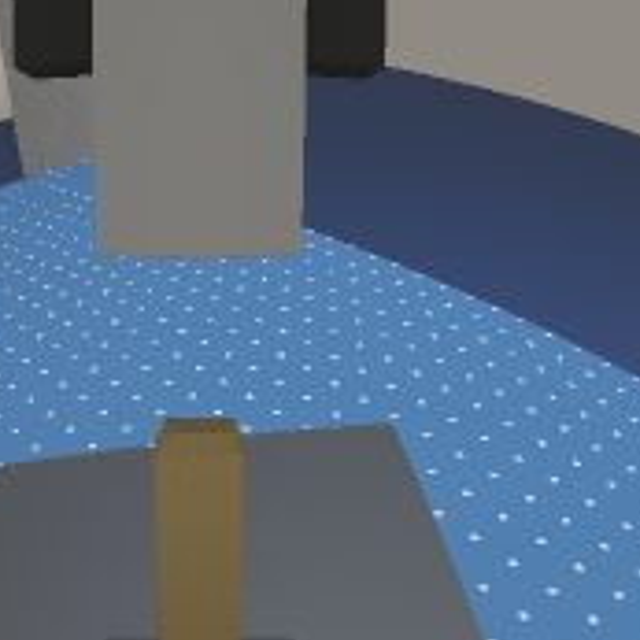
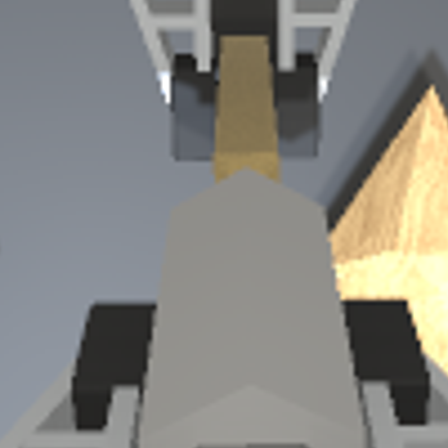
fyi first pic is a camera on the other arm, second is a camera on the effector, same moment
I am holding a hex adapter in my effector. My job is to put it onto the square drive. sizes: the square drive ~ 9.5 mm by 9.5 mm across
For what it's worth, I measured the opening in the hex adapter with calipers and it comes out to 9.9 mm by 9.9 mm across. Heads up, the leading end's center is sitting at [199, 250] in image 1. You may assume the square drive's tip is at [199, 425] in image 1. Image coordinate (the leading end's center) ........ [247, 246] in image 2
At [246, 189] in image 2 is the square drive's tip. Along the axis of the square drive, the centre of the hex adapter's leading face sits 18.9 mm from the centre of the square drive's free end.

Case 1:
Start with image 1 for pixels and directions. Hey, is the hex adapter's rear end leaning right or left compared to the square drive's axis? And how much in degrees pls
0.0°

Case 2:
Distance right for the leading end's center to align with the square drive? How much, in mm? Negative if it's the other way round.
0.0

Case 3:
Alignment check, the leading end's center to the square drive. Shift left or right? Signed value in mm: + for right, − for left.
0.0

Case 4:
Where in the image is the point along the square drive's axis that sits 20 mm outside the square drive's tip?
[199, 239]

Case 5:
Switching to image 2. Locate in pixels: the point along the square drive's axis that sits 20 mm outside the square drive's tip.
[247, 250]

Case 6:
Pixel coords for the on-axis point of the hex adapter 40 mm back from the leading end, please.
[251, 434]

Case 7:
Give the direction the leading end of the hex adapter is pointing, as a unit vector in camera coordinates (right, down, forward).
[-0.03, -0.46, 0.89]

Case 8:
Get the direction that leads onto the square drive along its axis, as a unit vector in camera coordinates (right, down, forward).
[-0.03, -0.46, 0.89]

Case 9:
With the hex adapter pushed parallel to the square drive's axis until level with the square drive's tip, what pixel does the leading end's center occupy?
[246, 189]

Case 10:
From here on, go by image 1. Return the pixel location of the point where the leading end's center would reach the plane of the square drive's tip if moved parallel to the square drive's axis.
[199, 425]

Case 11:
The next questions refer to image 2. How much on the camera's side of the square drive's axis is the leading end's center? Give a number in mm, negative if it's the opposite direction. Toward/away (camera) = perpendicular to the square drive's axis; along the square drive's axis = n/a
0.0
